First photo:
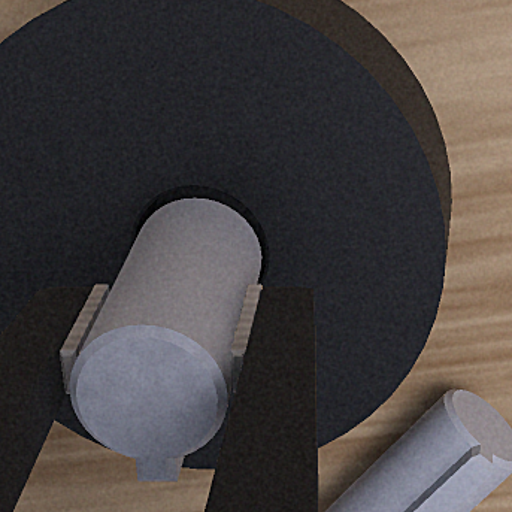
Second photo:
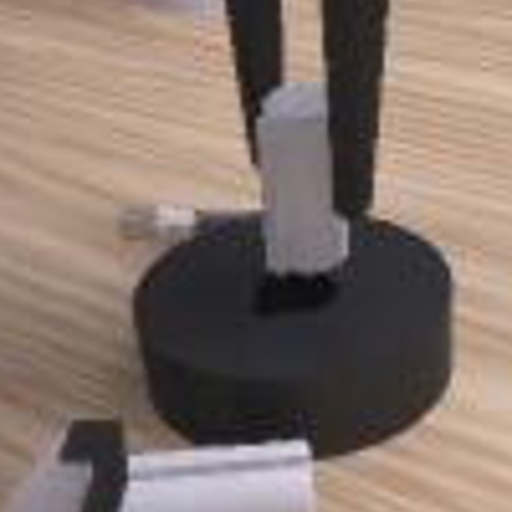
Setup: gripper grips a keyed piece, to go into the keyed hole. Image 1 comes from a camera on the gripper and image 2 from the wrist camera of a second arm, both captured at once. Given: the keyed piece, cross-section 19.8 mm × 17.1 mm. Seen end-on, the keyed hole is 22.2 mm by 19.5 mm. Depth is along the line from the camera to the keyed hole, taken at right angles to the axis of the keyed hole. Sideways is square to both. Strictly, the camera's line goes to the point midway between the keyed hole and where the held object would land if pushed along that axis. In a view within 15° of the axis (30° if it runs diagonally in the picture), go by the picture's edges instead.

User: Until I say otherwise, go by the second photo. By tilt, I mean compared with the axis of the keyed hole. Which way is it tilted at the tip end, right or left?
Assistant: left

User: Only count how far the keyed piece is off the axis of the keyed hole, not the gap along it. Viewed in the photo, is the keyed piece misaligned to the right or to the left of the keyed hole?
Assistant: Right

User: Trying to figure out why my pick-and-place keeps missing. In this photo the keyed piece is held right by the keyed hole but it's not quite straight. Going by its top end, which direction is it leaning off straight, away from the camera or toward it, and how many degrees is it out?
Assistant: Toward the camera, 5°
